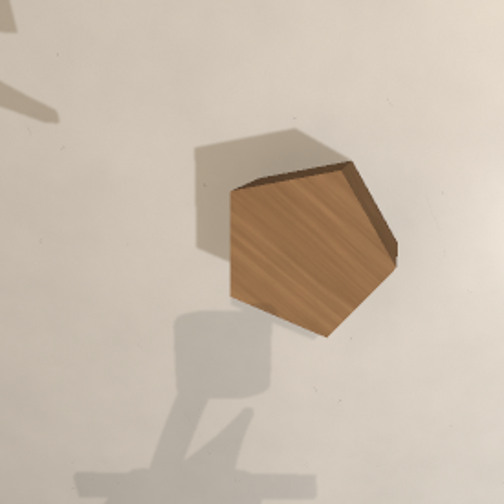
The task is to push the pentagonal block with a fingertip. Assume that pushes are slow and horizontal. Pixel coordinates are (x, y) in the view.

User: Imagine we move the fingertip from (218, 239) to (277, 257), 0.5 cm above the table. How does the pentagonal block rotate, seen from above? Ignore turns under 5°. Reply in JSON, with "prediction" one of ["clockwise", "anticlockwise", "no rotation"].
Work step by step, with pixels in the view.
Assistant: In the view, it goes mostly right.
The center of mass is at (313, 243). Projected to the push's height, it's at (319, 235).
The push's line passes below the center of mass.
Pushing right, below the center of mass, turns it counterclockwise.
Answer: {"prediction": "anticlockwise"}
